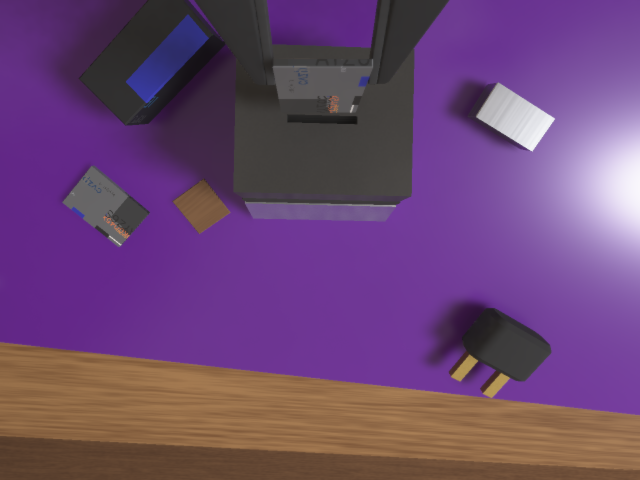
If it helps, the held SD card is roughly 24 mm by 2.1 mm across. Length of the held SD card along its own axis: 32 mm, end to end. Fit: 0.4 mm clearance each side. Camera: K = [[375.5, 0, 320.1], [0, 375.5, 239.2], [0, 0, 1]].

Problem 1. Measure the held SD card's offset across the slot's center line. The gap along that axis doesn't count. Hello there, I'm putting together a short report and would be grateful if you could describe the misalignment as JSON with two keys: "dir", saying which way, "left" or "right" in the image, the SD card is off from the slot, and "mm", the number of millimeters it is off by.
{"dir": "left", "mm": 1.5}
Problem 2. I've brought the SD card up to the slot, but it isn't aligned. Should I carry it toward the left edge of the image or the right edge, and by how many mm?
The right edge, 1.5 mm
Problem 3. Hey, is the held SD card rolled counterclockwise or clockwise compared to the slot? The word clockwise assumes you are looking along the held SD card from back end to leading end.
counterclockwise
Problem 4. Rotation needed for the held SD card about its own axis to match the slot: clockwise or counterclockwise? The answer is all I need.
clockwise
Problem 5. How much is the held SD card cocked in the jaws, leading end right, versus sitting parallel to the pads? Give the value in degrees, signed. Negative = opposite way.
-1
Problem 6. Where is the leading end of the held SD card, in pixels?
(318, 109)
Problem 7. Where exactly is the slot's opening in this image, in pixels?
(322, 119)
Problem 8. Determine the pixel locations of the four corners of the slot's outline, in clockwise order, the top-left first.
(286, 114), (357, 116), (357, 124), (286, 122)
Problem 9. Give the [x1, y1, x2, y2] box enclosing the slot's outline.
[286, 114, 357, 124]
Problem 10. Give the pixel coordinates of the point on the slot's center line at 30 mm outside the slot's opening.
(325, 83)
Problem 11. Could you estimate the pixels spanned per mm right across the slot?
2.9
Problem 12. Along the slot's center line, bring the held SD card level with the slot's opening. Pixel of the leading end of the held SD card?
(318, 119)
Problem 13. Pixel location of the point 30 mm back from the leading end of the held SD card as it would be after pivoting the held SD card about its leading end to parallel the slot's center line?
(320, 66)
